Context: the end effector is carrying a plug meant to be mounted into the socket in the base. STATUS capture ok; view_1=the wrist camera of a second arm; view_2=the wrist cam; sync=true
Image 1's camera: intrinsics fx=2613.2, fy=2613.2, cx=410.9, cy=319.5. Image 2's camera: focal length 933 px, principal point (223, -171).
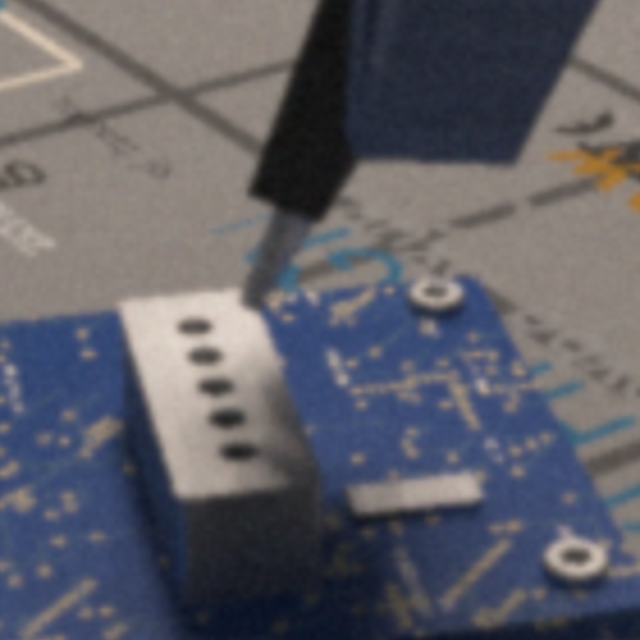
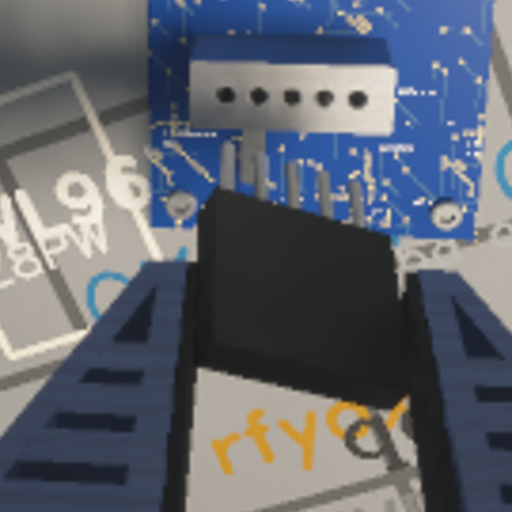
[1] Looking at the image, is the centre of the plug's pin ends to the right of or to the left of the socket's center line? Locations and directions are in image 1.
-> Right

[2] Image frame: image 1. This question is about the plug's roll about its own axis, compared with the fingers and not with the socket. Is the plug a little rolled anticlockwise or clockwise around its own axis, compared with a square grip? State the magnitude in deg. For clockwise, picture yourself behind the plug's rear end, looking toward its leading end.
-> 24° clockwise

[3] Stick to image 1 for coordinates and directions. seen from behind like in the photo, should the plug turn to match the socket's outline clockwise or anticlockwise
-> anticlockwise

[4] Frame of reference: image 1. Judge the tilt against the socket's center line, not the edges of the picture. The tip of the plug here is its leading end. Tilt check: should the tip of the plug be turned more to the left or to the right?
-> right

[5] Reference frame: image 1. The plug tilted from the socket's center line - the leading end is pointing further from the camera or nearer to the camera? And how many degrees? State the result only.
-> 6° nearer

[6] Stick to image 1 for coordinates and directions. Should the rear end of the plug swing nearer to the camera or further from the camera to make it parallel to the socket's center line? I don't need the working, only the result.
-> Nearer
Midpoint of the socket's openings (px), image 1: (216, 386)
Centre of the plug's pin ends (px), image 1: (275, 267)
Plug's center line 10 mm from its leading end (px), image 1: (318, 155)
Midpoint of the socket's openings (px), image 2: (291, 98)
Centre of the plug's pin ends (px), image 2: (291, 165)
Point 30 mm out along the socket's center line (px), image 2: (297, 219)
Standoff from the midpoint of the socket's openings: 1.05 cm
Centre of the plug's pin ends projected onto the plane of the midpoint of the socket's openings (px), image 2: (290, 127)
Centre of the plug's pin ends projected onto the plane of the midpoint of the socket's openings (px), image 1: (276, 380)
